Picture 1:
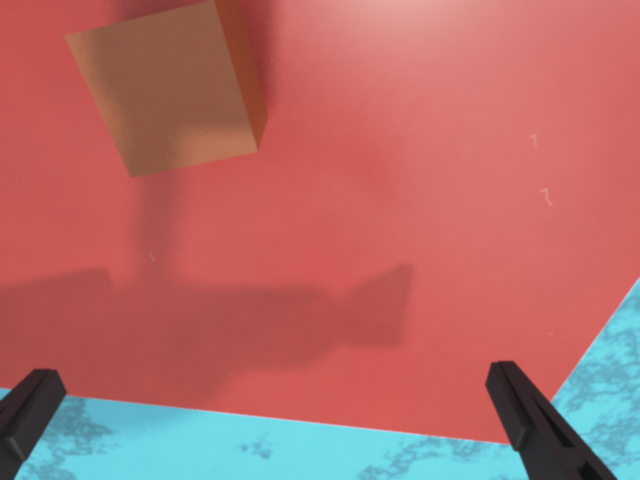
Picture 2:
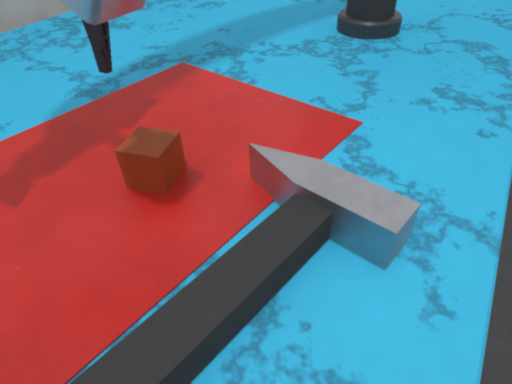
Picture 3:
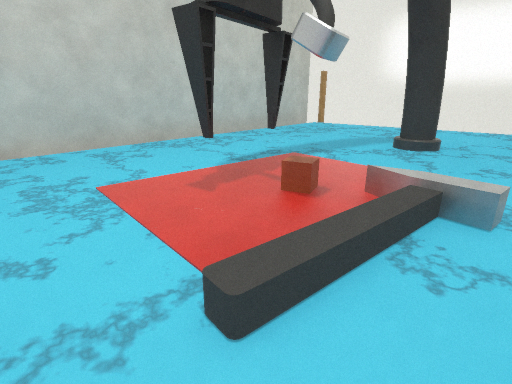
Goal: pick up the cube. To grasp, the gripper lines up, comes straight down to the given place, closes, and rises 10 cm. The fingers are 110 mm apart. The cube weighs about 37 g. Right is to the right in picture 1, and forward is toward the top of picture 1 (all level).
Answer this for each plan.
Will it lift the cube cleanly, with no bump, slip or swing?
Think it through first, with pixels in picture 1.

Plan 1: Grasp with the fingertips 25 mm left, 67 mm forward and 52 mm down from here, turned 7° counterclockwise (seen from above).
Open fingertips: (0, 92) and (381, 39)
Their height above the table: 10 mm
Way in: clear.
The fingers overlap it by 25 mm from their tips.
Width at the pads: 34 mm
Once gripped, the pads press on it about 5° from head-on.
Weight: about 37 g
Center of mass: (185, 83), 3 mm horizontally from the middle of where it's gripped
The pads can hold that.
Answer: Yes.
